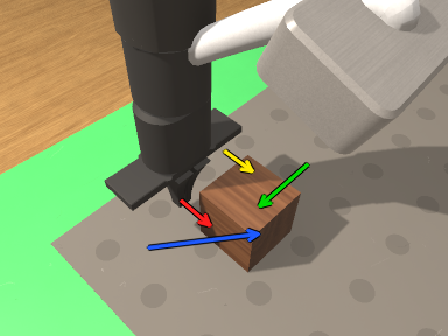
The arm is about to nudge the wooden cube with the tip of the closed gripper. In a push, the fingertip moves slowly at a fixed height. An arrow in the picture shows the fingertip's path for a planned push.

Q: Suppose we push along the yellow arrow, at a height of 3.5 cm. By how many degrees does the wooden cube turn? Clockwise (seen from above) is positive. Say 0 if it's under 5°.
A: 13

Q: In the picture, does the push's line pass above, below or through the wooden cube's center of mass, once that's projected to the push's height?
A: Above it

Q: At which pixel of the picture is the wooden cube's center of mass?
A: (247, 213)

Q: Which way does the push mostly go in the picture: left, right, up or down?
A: right

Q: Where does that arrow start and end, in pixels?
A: From (225, 151) to (251, 171)
